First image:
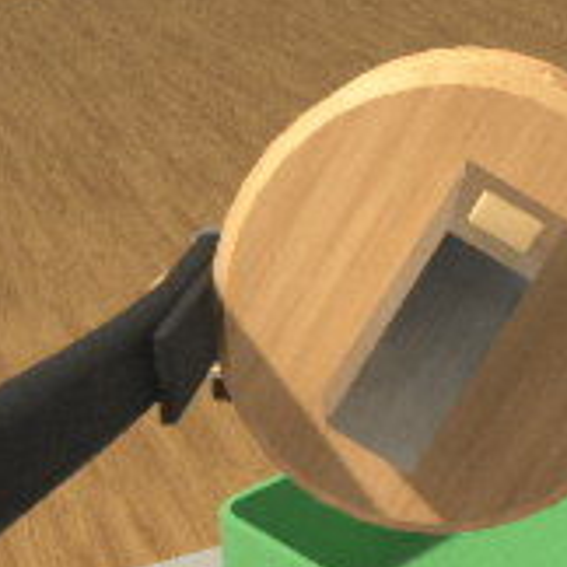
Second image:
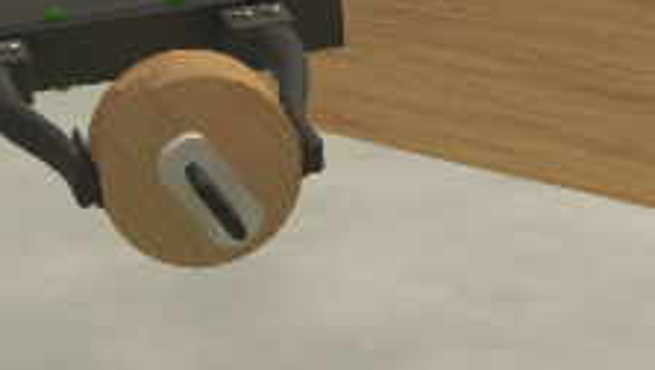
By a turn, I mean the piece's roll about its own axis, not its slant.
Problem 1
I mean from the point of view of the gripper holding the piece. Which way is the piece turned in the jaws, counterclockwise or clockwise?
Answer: clockwise
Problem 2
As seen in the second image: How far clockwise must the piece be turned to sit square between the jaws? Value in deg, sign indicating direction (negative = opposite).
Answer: 32
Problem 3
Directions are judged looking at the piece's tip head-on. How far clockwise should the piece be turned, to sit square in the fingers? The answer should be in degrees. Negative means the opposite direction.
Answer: 32
